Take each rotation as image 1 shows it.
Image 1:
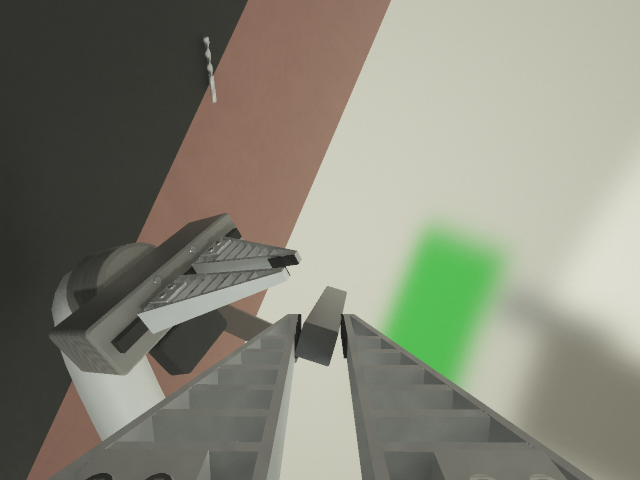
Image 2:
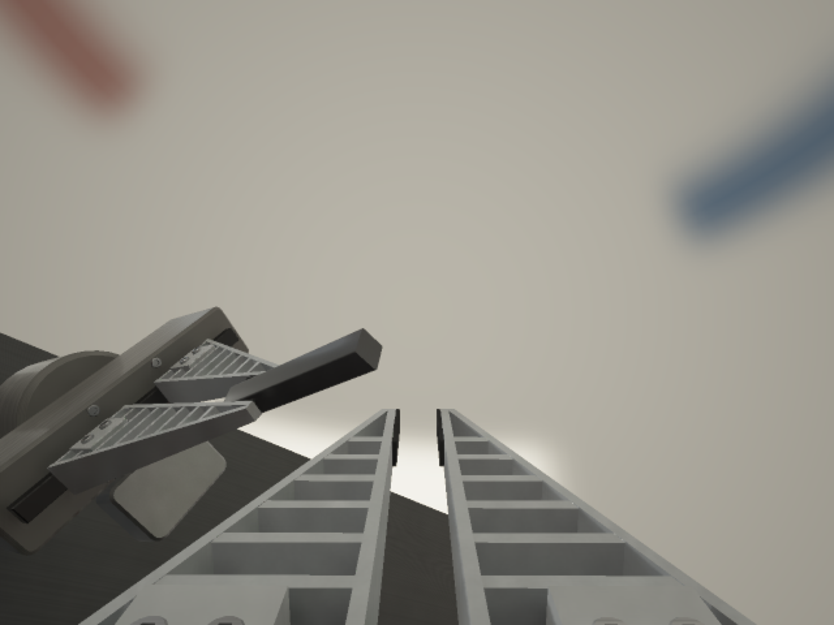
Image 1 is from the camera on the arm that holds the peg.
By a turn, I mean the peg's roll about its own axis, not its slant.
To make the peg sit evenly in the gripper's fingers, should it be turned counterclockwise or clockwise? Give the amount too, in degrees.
15.8° counterclockwise
